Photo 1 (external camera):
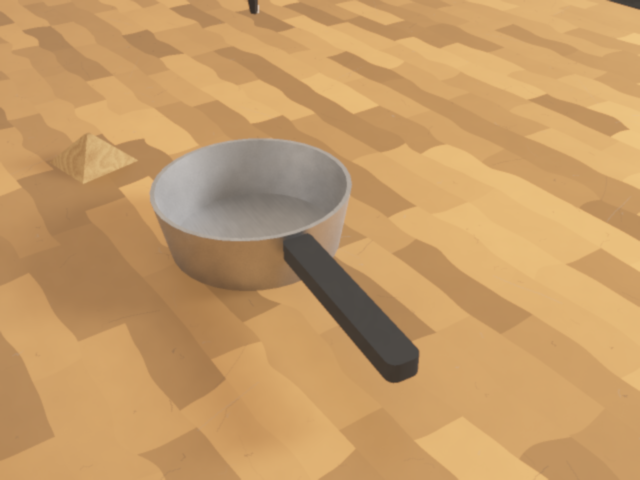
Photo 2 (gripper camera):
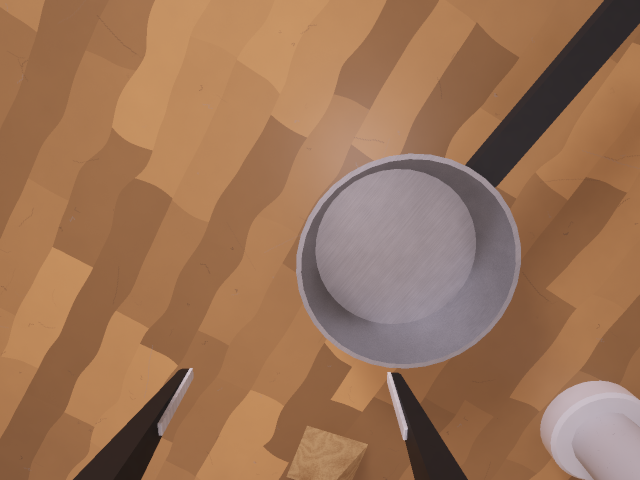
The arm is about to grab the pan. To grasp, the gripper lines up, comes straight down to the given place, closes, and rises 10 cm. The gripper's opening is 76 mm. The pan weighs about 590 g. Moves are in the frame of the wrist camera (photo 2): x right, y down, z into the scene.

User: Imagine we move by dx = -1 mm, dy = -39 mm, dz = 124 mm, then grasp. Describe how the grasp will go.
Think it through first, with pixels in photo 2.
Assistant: Open fingertips: (248, 258) and (355, 260)
Their height above the table: 43 mm
Way in: clear.
The fingers overlap it by 6 mm from their tips.
Width at the pads: 4 mm
Once gripped, the pads press on it about 10° from head-on.
Weight: about 590 g
Center of mass: (407, 245), 80 mm horizontally from the middle of where it's gripped
That's more twist than the pads can resist.
Answer: It swings in the fingers, since they grip too far from its center of mass.

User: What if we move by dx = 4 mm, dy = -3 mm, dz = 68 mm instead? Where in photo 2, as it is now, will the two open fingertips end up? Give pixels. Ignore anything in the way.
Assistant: (238, 327) and (372, 329)

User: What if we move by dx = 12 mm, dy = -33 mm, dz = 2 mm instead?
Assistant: (226, 287) and (417, 290)

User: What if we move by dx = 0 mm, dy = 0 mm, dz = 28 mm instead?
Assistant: (213, 352) and (376, 355)

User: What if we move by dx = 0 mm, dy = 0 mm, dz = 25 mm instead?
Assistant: (211, 354) and (377, 357)
